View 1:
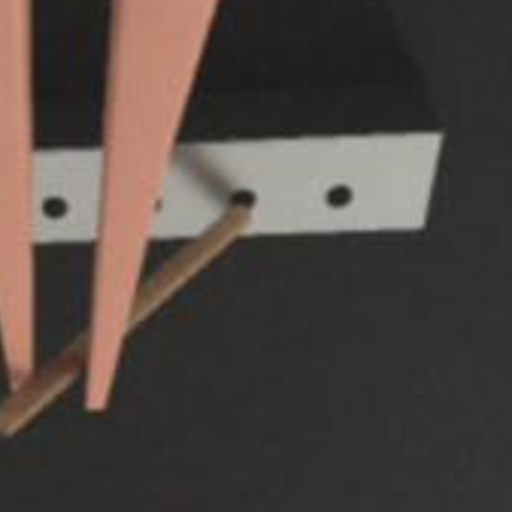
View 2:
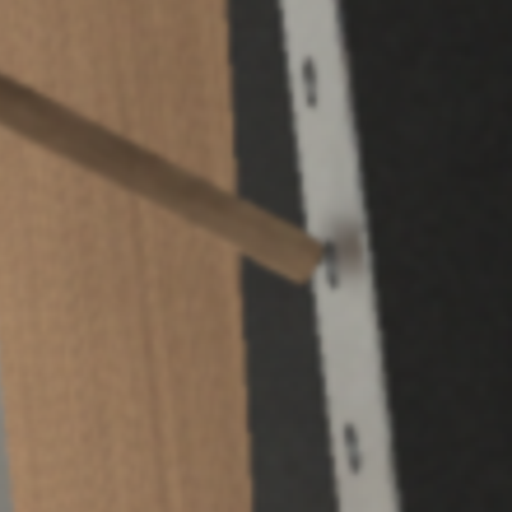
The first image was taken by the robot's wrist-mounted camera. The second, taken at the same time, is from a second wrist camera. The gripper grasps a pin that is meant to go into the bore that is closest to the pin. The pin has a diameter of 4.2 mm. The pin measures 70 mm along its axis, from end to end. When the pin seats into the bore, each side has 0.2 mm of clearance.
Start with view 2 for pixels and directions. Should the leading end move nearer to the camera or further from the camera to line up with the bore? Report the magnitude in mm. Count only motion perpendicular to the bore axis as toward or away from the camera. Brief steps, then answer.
View 2: leading end at (313, 263), bore at (331, 264)
View 1: leading end at (241, 214), bore at (243, 200)
Let g be the gap along the axis, d the offset away from view 2's camera, and s the offset downward in view 2
s ≈ -0.3 mm
In view 2 it looks 1.6 mm out along the axis: 0.97 g + 0.25 d = 1.6
In view 1 it looks 2.3 mm out along the axis: 0.56 g + 0.82 d + 0.12 s = 2.3
Solving: g = 1.1 mm, d = 2.1 mm
Answer: 2.1 mm nearer
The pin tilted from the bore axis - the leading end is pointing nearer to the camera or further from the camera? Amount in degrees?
10° further
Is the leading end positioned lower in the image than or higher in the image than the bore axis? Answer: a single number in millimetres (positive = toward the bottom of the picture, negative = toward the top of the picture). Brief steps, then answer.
Leading end at (313, 263), bore at (331, 264)
Gap along the axis ≈ 1.1 mm
Pushed straight in, it lands at (324, 261)
Its miss has a component of 3.4 px toward the top of the picture
Scale that way ≈ 11.36 px/mm
Offset = 3.4 / 11.36 = 0.3 mm
Answer: -0.3
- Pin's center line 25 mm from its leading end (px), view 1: (168, 278)
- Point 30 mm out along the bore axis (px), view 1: (259, 312)
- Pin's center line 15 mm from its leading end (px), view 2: (168, 187)
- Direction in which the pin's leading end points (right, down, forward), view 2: [0.86, 0.46, 0.23]
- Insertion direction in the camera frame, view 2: [0.98, -0.10, 0.16]
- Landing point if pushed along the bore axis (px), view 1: (241, 211)
